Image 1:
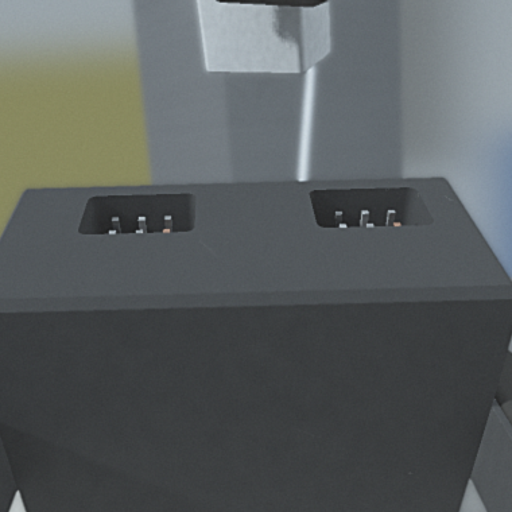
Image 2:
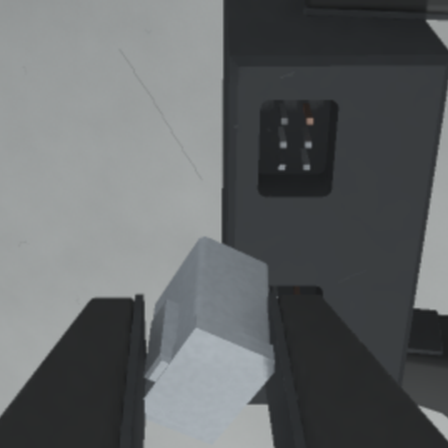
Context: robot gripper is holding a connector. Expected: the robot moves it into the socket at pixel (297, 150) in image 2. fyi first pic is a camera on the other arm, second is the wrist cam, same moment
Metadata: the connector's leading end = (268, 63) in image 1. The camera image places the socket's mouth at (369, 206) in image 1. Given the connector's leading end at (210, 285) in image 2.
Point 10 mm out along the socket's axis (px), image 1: (379, 118)
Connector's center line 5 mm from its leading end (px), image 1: (264, 15)
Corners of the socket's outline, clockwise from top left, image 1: (308, 190), (415, 187), (436, 224), (317, 228)
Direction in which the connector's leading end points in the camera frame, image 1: [0.12, 0.81, 0.57]
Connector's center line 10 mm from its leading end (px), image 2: (206, 348)
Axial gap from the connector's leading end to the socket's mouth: 13 mm
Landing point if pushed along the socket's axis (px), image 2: (210, 228)
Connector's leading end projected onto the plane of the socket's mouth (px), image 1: (267, 170)
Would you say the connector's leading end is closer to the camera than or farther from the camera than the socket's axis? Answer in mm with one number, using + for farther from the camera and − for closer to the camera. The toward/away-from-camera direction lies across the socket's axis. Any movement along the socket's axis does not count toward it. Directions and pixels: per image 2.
9
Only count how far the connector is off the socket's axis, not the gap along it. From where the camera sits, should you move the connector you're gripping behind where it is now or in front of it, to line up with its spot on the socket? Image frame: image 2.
In front
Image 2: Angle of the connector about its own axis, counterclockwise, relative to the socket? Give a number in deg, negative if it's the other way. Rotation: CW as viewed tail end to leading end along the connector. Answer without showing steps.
-28.5
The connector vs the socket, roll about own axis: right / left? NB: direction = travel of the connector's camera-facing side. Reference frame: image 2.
Right
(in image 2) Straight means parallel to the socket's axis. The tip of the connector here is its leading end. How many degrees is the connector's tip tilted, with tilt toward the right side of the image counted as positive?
2.6°
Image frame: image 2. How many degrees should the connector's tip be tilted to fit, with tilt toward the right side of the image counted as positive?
-2.6°
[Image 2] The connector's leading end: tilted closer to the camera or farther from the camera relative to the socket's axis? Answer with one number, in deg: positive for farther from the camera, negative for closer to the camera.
-5.5
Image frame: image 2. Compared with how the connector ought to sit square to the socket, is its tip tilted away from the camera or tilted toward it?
Toward it
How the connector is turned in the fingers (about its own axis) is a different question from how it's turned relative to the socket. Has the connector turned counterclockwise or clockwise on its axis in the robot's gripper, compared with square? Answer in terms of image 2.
Clockwise
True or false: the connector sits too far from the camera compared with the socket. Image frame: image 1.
True
